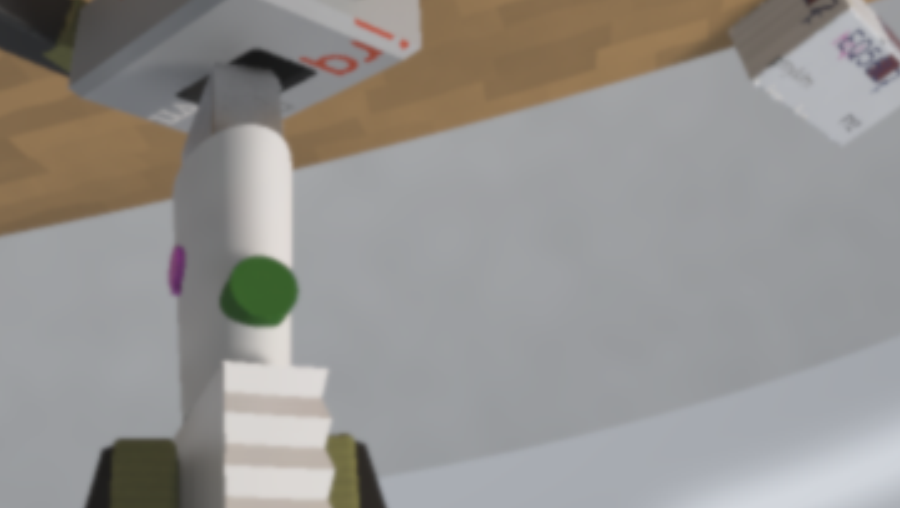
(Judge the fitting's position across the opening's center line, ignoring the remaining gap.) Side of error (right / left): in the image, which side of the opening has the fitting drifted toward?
Left
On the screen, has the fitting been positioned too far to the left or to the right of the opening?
It has been positioned too far to the left.
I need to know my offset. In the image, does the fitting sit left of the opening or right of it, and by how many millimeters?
Left of it, 2.1 mm
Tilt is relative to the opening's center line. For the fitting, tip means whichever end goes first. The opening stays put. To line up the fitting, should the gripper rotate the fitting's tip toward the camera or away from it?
Rotate the tip 14° toward the camera.
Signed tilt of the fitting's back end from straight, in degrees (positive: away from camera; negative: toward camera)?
-14°
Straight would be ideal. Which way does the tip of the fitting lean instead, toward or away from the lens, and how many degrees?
Away from the lens, 14°
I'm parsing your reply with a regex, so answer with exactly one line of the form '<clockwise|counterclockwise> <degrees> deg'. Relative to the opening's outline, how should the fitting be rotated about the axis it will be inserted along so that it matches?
clockwise 22 deg
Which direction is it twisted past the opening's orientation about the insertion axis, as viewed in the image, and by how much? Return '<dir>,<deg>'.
counterclockwise,22
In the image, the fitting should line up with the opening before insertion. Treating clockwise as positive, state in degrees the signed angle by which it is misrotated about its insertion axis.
-22°
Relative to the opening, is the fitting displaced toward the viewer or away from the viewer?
Toward the viewer
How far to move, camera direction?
1.8 mm away from the camera.
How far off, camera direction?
1.8 mm too close to the camera.
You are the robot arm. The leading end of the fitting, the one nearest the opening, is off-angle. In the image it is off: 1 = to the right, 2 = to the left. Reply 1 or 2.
2
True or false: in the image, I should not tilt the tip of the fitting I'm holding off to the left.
True
